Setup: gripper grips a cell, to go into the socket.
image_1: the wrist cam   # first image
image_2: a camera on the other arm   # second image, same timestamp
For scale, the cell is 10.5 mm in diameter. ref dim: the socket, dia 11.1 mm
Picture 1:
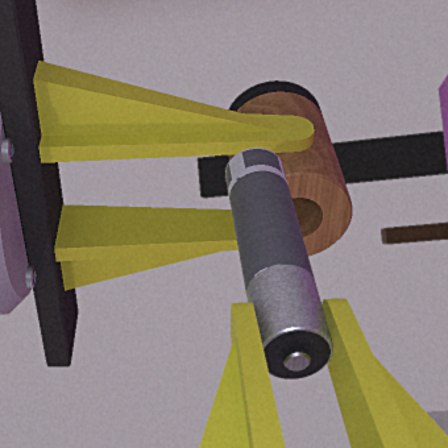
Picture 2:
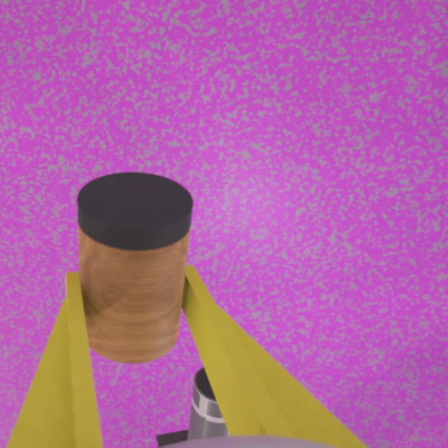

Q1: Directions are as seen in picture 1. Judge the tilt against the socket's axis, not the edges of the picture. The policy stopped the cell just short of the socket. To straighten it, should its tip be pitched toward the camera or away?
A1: Its tip should be pitched toward the camera.

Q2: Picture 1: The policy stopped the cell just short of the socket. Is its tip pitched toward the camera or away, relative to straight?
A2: Its tip is pitched away from the camera.

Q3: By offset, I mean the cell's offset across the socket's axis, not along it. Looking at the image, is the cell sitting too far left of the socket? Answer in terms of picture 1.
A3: Yes

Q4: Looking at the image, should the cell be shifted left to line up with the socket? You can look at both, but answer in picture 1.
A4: No

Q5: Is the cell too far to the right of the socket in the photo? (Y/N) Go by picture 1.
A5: N

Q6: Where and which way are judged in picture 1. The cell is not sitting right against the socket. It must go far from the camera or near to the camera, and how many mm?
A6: Far from the camera, by 21.0 mm.
